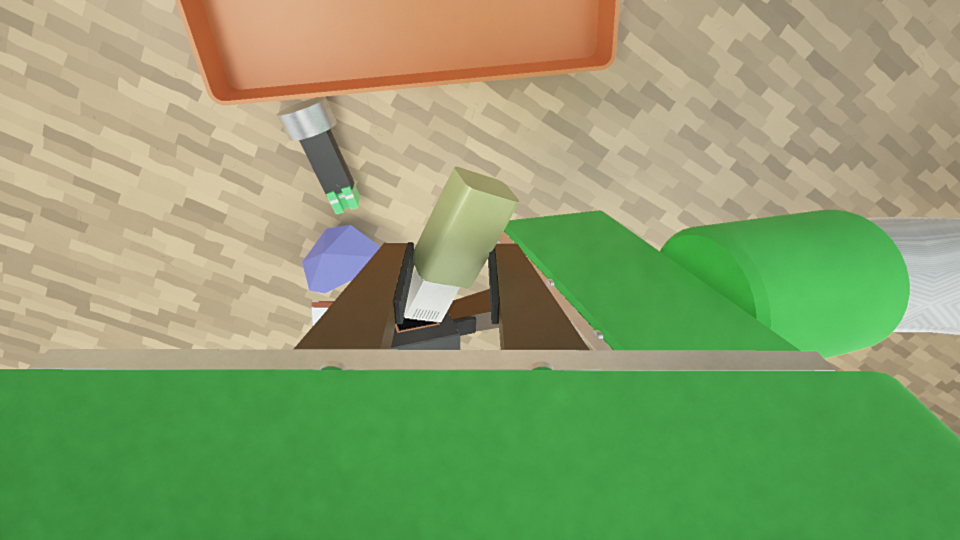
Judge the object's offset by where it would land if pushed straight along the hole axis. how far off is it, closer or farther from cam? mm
closer, 7.2 mm
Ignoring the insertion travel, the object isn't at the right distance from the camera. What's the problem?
It's too close to the camera.
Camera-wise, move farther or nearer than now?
Farther
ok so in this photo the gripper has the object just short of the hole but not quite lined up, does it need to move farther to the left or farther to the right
farther to the left
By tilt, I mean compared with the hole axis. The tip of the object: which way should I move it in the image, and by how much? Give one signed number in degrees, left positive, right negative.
-25°
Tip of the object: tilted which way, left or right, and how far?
25° to the left
